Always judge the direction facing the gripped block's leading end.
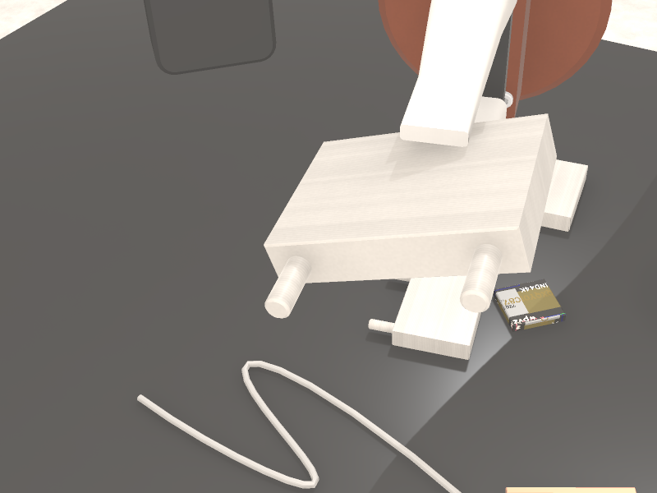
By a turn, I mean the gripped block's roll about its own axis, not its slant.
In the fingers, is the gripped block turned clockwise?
No

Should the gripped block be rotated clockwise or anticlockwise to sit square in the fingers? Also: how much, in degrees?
Clockwise, 16.7 degrees
